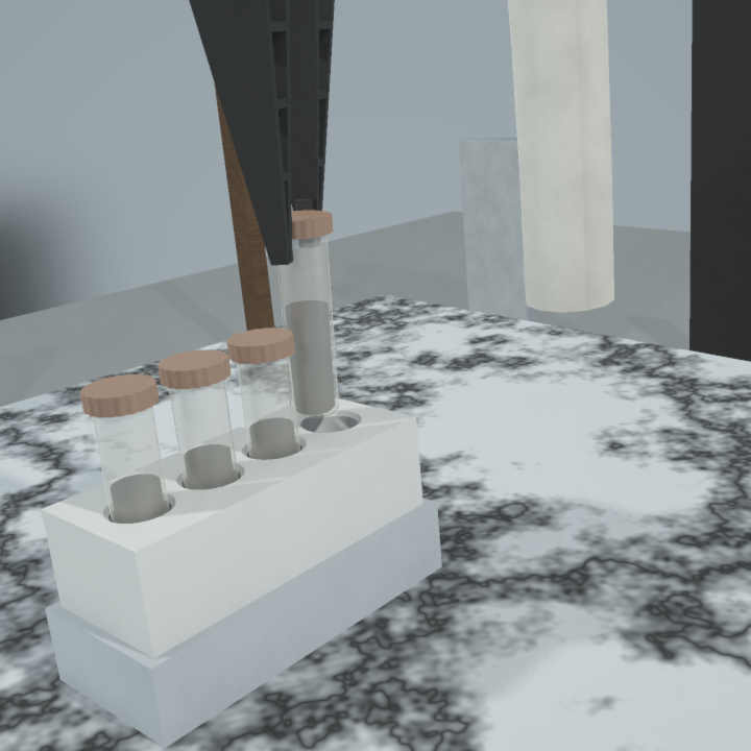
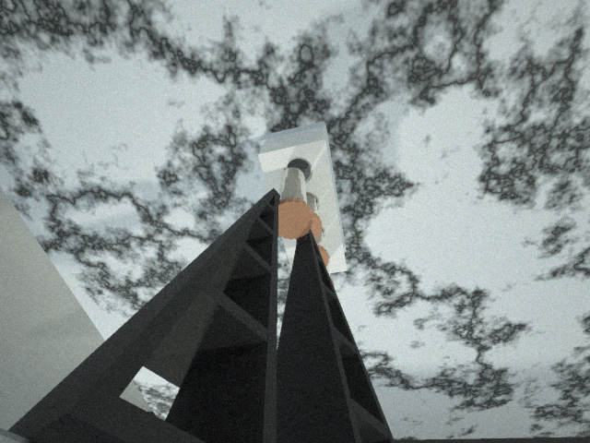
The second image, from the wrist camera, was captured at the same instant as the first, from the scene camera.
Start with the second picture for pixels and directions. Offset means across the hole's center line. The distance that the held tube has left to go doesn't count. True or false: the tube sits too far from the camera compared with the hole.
True

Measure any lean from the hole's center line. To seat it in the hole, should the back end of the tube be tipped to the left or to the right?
left

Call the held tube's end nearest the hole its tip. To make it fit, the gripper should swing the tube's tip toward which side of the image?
Right

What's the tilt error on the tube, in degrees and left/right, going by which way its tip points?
2° left

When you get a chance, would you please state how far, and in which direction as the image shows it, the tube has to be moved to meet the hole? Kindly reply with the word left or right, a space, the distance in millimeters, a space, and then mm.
right 3.5 mm

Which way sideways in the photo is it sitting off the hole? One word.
left

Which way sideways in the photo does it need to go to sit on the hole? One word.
right
